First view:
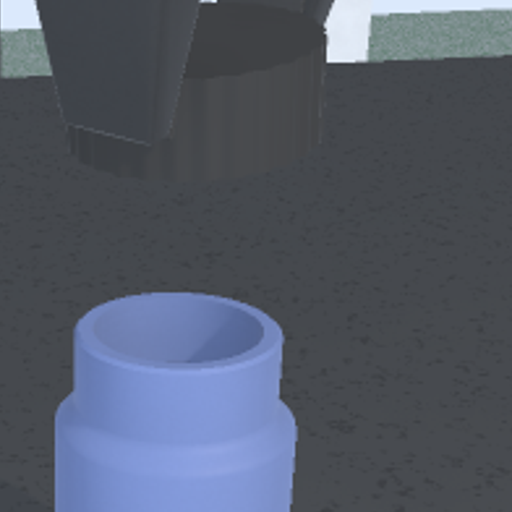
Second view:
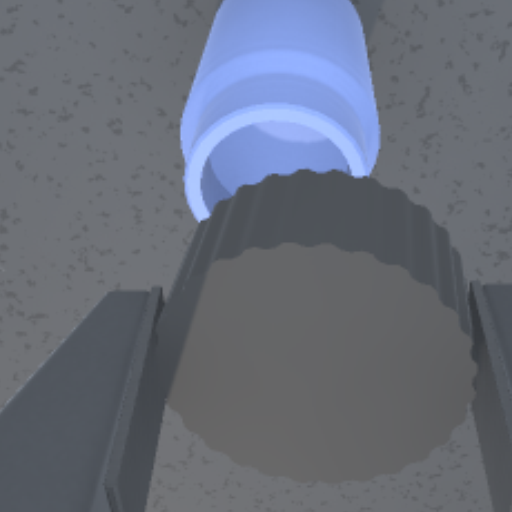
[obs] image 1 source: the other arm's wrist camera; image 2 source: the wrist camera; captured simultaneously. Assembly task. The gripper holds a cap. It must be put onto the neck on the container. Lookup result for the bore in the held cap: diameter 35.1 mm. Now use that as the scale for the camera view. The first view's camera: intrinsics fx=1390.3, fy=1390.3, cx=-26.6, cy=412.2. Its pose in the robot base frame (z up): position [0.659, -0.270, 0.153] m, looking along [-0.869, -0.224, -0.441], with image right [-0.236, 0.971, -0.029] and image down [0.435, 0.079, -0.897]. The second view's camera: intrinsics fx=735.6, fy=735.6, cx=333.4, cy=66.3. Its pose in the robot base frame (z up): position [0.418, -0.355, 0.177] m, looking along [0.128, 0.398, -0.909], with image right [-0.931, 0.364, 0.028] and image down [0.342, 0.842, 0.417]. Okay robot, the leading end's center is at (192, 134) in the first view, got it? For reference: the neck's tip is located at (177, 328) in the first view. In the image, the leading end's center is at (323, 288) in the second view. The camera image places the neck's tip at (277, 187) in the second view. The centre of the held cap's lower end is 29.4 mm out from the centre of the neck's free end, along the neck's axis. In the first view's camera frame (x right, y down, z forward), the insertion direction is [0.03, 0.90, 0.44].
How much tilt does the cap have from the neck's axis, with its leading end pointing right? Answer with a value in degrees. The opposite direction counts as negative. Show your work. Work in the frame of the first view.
Leading end at (192, 134)
10 mm back along its center line: (191, 71)
If it were straight, that would be at (195, 69)
The difference has a component of 3.1 px left
At about 6.62 px/mm, that's 3.1 / 6.62 = 0.5 mm
Its tail end leans asin(0.5 / 10) = 3° that way, so its leading end points right
Answer: +3
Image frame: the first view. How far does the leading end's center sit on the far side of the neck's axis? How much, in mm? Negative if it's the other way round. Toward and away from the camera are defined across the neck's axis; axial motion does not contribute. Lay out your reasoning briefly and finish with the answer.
The first view: leading end at (192, 134), neck at (177, 328)
The second view: leading end at (323, 288), neck at (277, 187)
Let g be the gap along the axis, d the offset away from the first view's camera, and s the offset to the right in the first view
s ≈ 1.1 mm
In the first view it looks 30.3 mm out along the axis: 0.92 g + 0.39 d = 30.3
In the second view it looks 7.5 mm across the axis (right is positive): 0.85 d + 0.53 s = 7.5
Solving: g = 29.5 mm, d = 8.1 mm
Answer: +8.1
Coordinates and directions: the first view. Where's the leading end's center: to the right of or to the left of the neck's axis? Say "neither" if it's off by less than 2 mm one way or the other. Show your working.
Leading end at (192, 134), neck at (177, 328)
Gap along the axis ≈ 29.4 mm
Pushed straight on, it lands at (185, 309)
Its miss has a component of 6.6 px right
Scale that way ≈ 6.2 px/mm
Offset = 6.6 / 6.2 = 1.1 mm
Answer: neither
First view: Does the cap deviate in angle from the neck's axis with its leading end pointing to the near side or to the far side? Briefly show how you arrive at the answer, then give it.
If it were straight, the cap would be seen about 75° from end-on
It's seen about 70° from end-on
Its tail end leans 75 - 70 = 5° to the near side, so its leading end points to the far side
Answer: far side
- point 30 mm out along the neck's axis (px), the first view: (185, 144)
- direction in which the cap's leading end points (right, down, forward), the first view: [0.09, 0.85, 0.51]
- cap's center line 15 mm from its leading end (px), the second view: (313, 373)
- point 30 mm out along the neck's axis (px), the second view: (268, 307)
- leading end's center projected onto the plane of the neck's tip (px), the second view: (321, 173)
